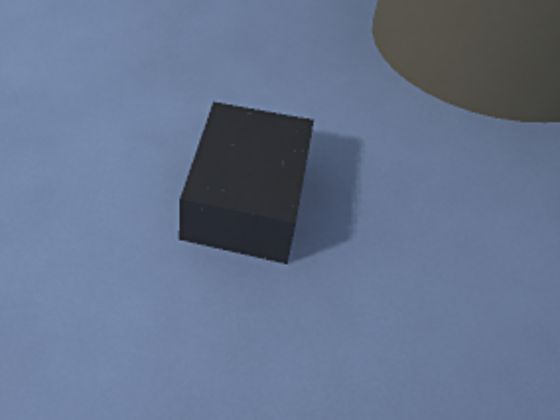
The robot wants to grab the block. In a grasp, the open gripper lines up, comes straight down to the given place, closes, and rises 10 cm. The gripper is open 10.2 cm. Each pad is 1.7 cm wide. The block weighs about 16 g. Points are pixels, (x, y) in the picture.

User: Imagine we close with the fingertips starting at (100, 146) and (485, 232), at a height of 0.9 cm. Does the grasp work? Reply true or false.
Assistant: true
